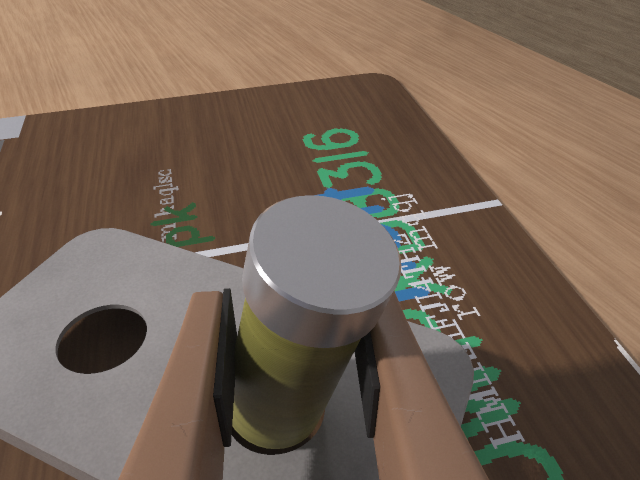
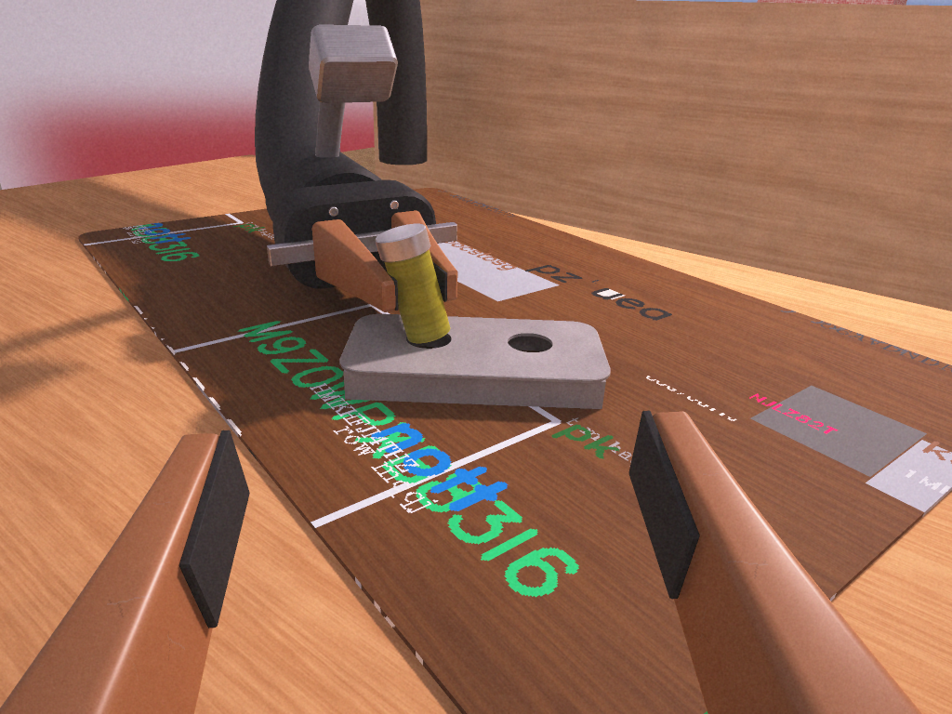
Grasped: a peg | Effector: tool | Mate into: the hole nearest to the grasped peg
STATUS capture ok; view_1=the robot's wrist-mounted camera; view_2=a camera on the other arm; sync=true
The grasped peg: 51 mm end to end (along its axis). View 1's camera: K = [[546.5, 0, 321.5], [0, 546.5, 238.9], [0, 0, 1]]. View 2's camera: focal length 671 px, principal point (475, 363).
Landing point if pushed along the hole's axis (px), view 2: (429, 338)
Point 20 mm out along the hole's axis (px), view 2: (428, 300)
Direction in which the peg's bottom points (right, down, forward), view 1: [-0.22, 0.66, 0.71]
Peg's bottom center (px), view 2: (429, 333)
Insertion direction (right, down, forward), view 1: [0.01, 0.76, 0.65]
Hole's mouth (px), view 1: (275, 407)
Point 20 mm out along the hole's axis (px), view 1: (268, 351)
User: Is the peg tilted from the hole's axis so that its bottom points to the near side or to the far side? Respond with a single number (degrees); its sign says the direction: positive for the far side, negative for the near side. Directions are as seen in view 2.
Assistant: -1
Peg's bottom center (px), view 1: (274, 400)
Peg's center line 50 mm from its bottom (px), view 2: (400, 235)
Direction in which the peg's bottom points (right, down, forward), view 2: [0.23, 0.87, 0.44]
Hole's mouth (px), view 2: (428, 338)
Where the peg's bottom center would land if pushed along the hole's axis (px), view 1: (274, 407)
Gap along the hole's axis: 2.9 mm
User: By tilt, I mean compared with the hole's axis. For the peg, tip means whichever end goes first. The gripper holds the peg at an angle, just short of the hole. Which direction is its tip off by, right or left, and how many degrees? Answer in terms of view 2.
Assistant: Right, 15 degrees
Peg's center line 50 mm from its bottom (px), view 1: (325, 253)
